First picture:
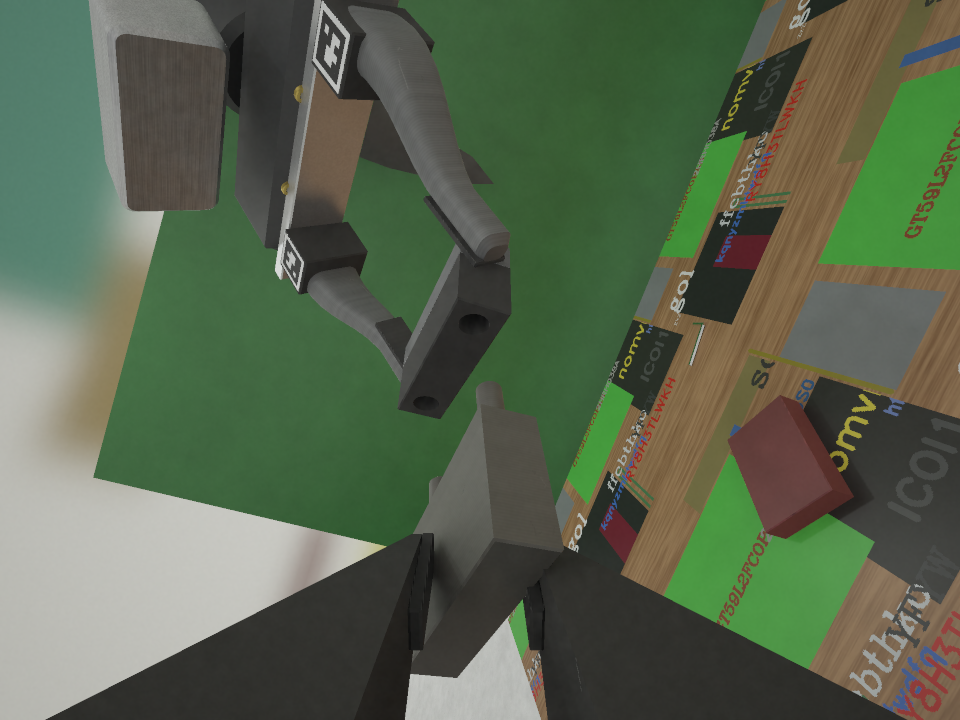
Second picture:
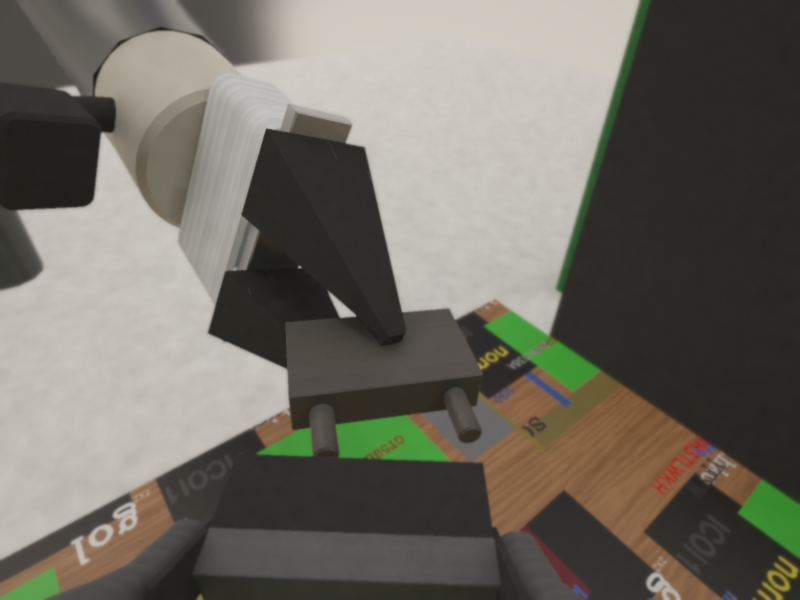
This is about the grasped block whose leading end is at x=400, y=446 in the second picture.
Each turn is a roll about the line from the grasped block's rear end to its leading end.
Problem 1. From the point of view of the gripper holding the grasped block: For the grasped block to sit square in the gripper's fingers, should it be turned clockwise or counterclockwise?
counterclockwise

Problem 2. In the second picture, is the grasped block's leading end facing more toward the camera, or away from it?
toward

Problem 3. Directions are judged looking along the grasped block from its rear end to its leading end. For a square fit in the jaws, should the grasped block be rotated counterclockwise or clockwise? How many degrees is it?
counterclockwise, 21 degrees
